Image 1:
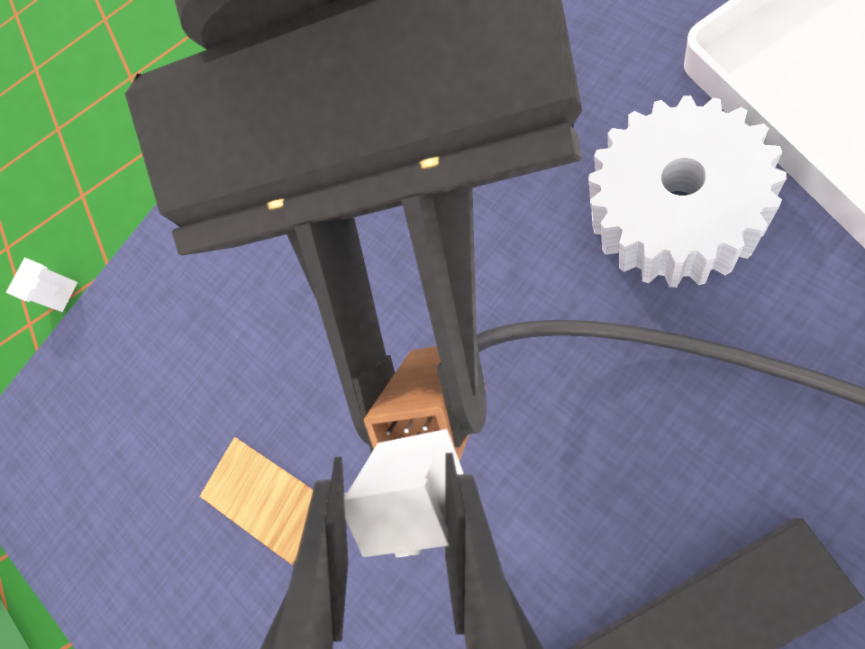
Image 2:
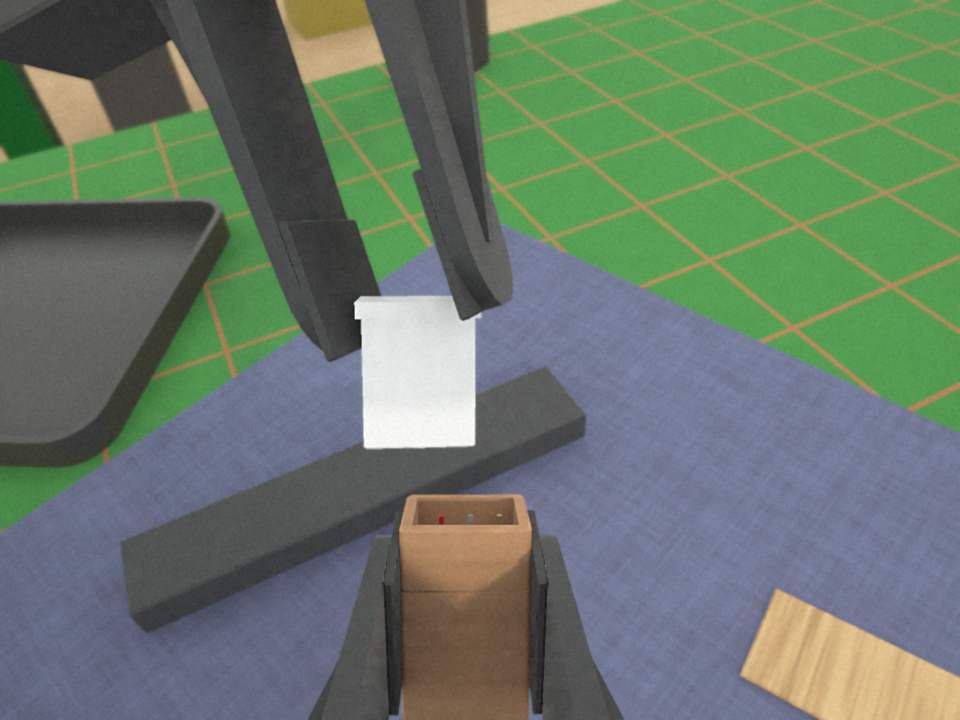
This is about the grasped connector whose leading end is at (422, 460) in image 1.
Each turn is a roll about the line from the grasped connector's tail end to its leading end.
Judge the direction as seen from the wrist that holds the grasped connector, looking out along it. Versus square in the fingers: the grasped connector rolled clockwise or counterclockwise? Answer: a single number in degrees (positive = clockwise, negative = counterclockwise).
-20
